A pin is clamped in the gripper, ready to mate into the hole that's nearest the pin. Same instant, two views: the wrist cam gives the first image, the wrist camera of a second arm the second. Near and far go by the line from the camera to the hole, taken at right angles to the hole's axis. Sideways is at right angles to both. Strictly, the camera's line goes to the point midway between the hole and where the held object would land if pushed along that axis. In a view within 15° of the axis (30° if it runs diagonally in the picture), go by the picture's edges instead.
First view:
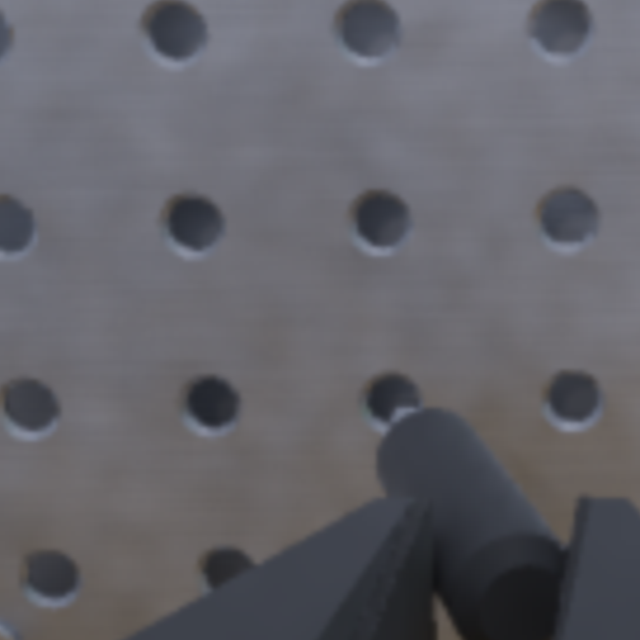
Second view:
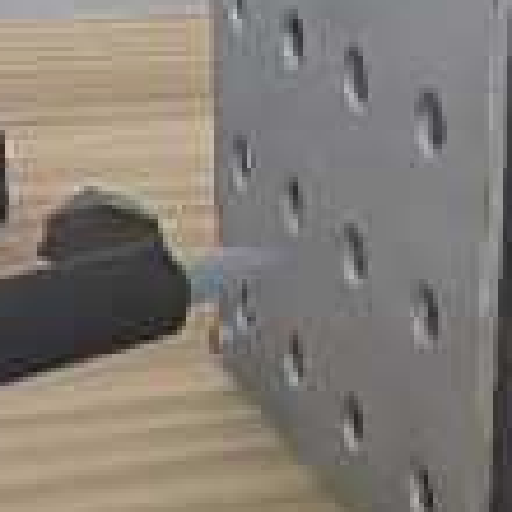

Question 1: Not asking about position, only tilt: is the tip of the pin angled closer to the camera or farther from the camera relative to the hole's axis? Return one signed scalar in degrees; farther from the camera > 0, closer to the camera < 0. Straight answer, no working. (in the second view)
19
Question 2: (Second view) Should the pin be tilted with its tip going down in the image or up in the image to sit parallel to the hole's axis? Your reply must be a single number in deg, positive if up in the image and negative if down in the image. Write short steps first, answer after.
Tip at [280, 256]
30 mm back along its center line: [70, 313]
If it were straight, that would be at [33, 284]
The difference has a component of 32.4 px down in the image
At about 8.91 px/mm, that's 32.4 / 8.91 = 3.6 mm
Its tail end leans asin(3.6 / 30) = 7° that way, so its tip points up in the image
Final answer: -7
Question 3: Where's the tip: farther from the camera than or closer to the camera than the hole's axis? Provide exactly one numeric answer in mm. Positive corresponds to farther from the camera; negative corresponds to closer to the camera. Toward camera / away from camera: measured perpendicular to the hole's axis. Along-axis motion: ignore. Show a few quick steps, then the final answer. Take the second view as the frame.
The second view: tip at [280, 256], hole at [353, 256]
The first view: tip at [398, 412], hole at [391, 403]
Let g be the gap along the axis, d the offset away from the second view's camera, and s the offset downward in the second view
s ≈ -1.0 mm
In the second view it looks 8.7 mm out along the axis: 0.94 g + 0.35 d = 8.7
In the first view it looks 0.4 mm out along the axis: 0.34 g + 0.75 d + 0.56 s = 0.4
Solving: g = 10.6 mm, d = -3.5 mm
Final answer: -3.5
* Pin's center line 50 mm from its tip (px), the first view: [502, 574]
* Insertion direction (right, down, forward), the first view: [-0.01, -0.26, 0.97]
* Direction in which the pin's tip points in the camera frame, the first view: [-0.35, -0.24, 0.90]
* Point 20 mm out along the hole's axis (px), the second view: [198, 273]
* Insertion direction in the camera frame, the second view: [0.92, -0.14, 0.35]
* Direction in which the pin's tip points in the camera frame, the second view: [0.74, -0.27, 0.62]
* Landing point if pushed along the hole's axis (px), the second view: [362, 247]
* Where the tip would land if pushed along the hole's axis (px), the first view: [413, 386]
